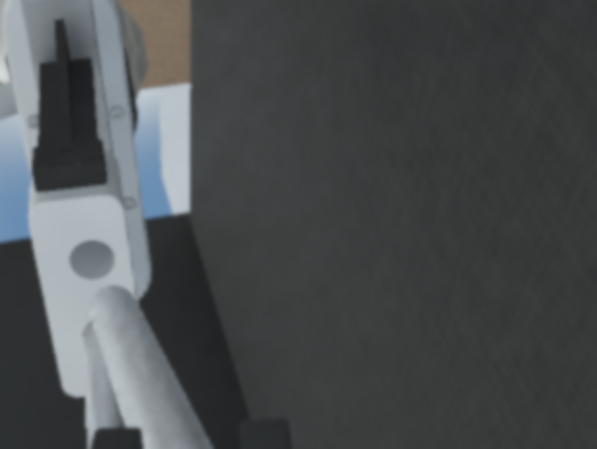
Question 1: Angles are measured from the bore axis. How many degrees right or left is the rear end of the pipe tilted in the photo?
5.0° right.
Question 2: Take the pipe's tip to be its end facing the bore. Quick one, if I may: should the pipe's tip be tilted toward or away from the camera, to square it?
Toward
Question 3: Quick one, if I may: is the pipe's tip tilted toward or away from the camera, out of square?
Away
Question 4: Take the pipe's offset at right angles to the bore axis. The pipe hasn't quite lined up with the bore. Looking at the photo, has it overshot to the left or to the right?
It has overshot to the right.
